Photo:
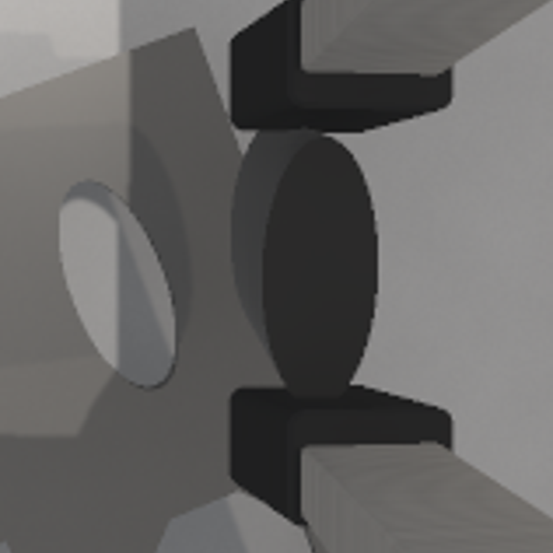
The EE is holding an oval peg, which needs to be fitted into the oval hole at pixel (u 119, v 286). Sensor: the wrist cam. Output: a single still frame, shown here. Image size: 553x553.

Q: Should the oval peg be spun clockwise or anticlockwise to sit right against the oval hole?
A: anticlockwise

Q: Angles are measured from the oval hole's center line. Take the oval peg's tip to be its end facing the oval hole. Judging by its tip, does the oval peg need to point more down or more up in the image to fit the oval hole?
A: down

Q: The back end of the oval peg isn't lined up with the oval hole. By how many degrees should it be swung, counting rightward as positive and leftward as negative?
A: +4°

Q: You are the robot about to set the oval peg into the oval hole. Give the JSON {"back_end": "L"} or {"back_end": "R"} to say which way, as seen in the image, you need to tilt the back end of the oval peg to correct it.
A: {"back_end": "R"}

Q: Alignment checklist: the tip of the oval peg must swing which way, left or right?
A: left

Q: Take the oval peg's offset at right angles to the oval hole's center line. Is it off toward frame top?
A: Yes

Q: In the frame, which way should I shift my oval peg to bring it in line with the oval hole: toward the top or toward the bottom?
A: bottom

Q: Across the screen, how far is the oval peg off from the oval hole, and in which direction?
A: 19.1 mm to the right

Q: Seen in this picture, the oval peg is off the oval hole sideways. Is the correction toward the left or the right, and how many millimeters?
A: Toward the left, 19.1 mm

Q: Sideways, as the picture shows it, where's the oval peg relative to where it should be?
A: Too far right
